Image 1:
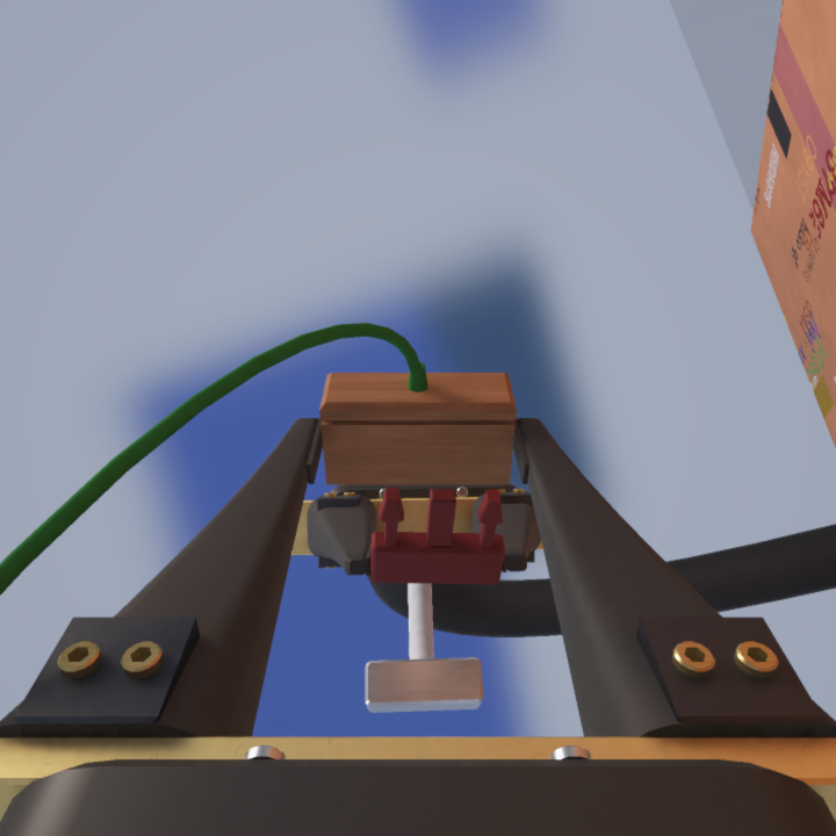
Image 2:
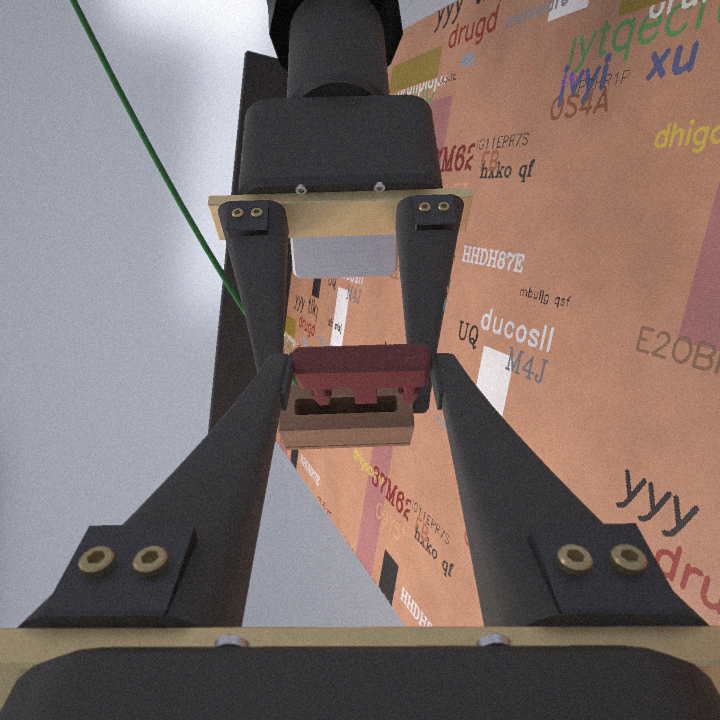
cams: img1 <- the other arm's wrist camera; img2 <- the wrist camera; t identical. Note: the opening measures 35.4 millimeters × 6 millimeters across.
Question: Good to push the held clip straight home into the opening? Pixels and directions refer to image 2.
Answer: No. Swing the held clip's back end 3 deg right, pivoting on its leading end. Shift the held clip 6.9 mm left and 1.4 mm away from the camera. Then push it straight in.
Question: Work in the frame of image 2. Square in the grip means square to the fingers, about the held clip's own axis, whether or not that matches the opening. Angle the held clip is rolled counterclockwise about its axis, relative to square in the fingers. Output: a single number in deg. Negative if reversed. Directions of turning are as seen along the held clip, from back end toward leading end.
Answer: 0
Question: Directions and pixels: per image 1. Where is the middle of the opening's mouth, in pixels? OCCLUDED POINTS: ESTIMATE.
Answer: [417, 465]
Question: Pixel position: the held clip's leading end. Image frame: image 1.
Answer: [443, 494]
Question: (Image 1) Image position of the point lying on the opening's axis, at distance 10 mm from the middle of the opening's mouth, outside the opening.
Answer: [417, 494]
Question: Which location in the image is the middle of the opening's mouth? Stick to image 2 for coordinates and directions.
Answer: [346, 405]
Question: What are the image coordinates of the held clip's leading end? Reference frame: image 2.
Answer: [366, 396]
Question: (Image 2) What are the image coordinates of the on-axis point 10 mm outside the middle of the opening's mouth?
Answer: [345, 394]
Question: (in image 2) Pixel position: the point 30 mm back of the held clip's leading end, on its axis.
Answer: [360, 360]
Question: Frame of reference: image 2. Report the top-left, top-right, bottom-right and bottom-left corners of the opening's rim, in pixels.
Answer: [294, 398], [396, 395], [397, 411], [294, 415]
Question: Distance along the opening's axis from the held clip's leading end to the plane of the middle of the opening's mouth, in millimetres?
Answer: 11.0 mm
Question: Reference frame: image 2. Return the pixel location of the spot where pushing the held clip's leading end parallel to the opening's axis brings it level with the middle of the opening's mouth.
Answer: [366, 408]
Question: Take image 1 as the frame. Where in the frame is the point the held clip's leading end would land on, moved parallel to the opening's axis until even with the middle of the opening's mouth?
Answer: [444, 462]
